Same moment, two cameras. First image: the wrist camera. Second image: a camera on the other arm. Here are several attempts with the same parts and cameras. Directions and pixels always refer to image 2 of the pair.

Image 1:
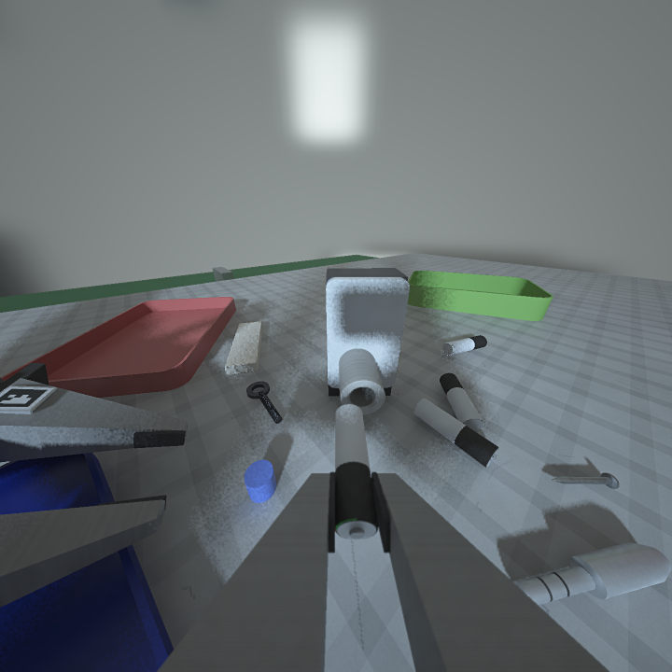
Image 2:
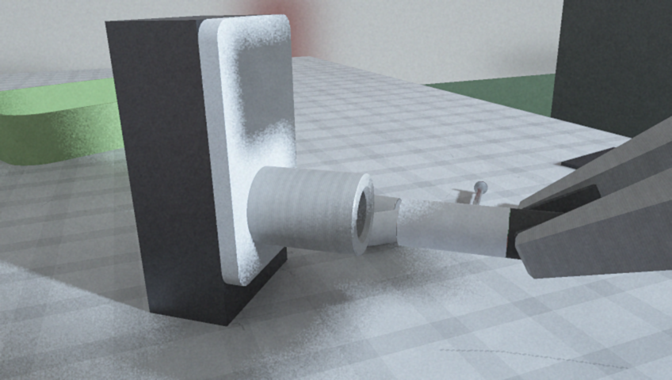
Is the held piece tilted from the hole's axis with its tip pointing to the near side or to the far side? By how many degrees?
far side, 1°
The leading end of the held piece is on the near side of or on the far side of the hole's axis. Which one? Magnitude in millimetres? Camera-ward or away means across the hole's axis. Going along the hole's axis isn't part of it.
near side, 9.5 mm
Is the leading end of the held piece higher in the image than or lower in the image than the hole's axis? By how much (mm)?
lower, 1.0 mm
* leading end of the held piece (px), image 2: (400, 221)

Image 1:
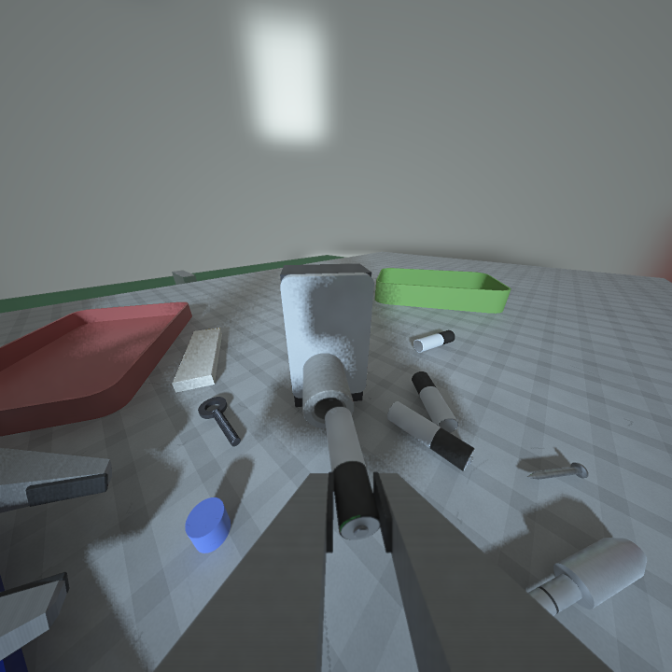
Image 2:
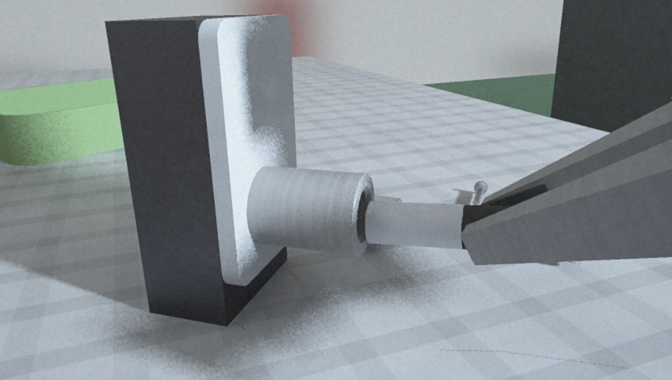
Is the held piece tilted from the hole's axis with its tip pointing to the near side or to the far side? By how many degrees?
far side, 1°
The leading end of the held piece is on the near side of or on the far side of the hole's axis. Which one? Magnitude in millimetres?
far side, 6.1 mm
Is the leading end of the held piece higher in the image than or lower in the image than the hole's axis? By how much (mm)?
lower, 2.2 mm
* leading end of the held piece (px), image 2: (369, 221)

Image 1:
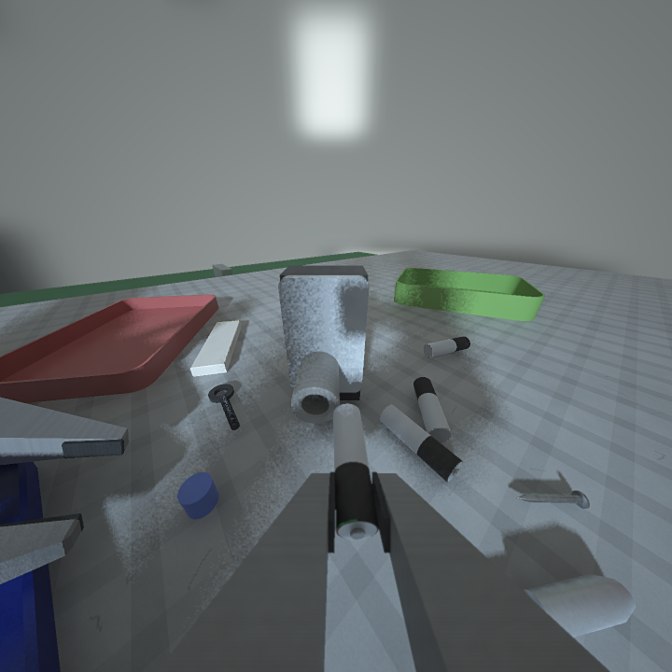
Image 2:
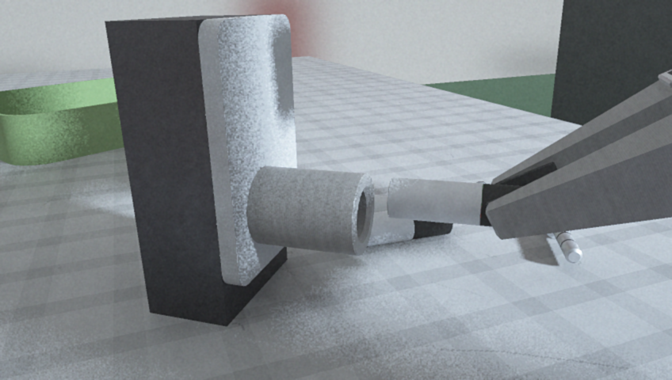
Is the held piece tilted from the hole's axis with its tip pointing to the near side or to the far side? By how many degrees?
near side, 2°
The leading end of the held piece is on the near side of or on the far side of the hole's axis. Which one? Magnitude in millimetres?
far side, 15.8 mm
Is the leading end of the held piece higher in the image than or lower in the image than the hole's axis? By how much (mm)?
higher, 6.7 mm
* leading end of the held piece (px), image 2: (390, 197)

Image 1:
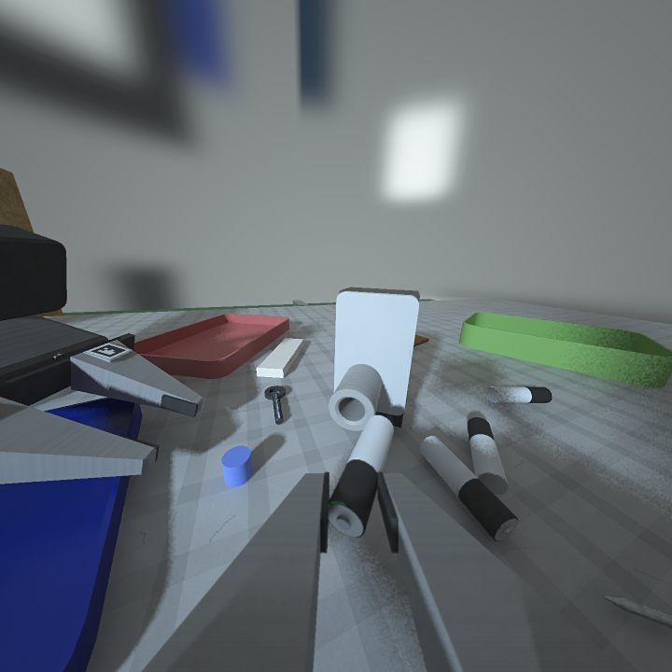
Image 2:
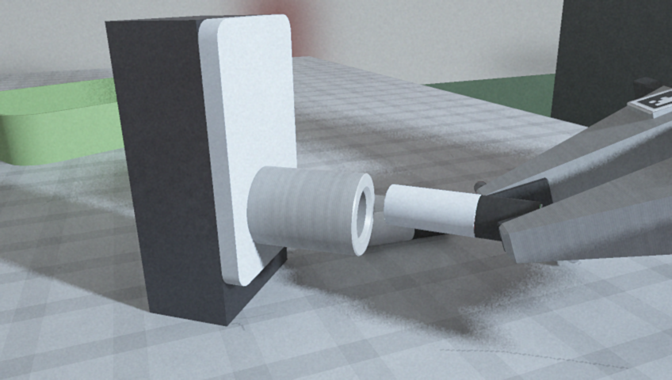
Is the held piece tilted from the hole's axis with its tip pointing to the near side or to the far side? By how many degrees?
far side, 6°
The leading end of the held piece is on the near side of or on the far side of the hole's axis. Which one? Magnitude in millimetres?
far side, 16.9 mm
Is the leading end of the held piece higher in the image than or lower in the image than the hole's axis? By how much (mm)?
higher, 4.4 mm
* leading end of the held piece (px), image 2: (389, 204)
